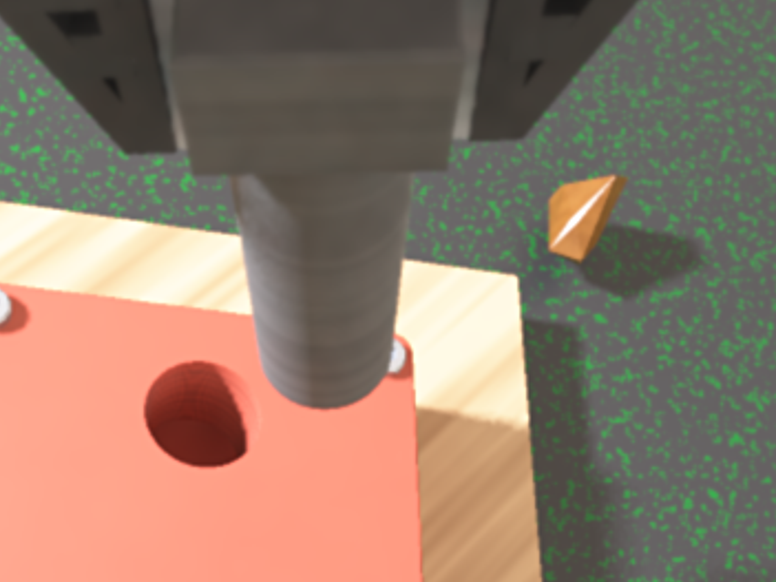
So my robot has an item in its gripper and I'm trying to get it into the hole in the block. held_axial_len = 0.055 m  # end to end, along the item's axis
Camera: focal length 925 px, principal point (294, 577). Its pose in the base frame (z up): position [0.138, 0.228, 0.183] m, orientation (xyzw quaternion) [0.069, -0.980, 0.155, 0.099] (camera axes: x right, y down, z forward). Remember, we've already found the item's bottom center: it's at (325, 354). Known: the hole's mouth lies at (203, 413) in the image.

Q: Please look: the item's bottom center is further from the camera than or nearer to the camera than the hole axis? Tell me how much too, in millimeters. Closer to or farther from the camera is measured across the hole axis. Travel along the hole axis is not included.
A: nearer, 1.4 mm
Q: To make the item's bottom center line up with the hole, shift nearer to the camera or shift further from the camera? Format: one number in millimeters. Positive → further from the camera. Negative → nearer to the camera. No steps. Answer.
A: 1.4
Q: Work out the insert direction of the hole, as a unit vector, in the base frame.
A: [0.00, 0.00, -1.00]
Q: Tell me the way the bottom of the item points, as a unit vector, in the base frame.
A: [-0.25, -0.06, -0.97]
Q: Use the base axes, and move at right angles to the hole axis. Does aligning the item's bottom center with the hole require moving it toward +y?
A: no
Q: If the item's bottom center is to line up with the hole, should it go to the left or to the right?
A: left
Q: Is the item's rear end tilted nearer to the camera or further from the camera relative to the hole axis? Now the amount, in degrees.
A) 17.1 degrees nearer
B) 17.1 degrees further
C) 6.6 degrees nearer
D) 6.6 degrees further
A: C
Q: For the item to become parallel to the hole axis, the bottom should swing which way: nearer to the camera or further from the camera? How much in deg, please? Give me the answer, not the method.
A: nearer, 6.6 degrees
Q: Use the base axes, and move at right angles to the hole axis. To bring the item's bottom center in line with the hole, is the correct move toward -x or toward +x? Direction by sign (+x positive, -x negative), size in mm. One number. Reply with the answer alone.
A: 12.2
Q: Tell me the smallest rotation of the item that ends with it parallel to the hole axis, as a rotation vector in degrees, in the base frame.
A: [4, -15, 0]
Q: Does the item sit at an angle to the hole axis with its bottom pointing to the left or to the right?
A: right
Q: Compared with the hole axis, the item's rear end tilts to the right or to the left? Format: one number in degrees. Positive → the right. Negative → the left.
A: -13.6
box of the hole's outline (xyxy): [143, 361, 261, 468]
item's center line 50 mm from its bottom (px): (318, 7)
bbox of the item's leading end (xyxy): [270, 305, 380, 404]
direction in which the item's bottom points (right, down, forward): [0.04, 0.26, 0.96]
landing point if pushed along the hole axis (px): (278, 451)
